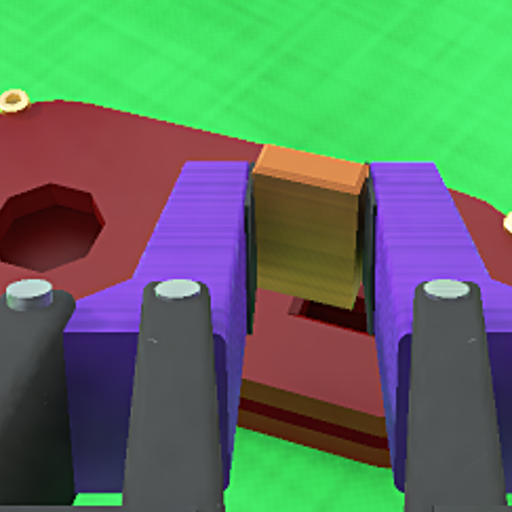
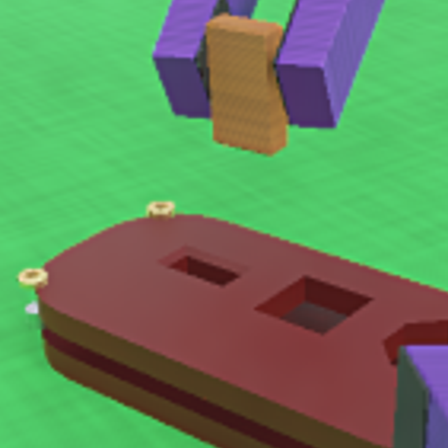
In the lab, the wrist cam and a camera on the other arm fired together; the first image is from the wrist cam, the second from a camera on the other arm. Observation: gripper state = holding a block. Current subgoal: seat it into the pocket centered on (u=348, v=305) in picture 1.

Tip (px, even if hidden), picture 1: (309, 287)
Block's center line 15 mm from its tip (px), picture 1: (310, 220)
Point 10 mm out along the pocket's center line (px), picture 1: (349, 270)
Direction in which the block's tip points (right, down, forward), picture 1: [-0.01, 0.68, 0.73]
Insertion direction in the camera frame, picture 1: [0.01, 0.65, 0.76]
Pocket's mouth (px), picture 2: (203, 265)
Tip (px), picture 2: (250, 146)
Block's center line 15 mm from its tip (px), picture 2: (246, 77)
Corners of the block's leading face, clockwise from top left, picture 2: (218, 143), (231, 136), (283, 148), (270, 156)
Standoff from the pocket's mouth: 22.4 mm
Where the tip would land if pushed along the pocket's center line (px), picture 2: (253, 242)
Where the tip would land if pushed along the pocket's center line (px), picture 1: (310, 368)
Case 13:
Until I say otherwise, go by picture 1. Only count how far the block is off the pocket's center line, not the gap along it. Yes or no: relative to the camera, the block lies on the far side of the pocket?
No
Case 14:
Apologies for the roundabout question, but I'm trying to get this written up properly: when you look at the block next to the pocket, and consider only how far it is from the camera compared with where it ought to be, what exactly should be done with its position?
Move it farther from the camera
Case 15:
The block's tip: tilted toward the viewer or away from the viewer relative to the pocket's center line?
Toward
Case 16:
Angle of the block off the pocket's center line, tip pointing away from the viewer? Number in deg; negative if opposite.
-2
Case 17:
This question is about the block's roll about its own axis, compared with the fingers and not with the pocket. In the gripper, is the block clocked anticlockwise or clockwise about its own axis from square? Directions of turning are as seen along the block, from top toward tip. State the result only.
Clockwise
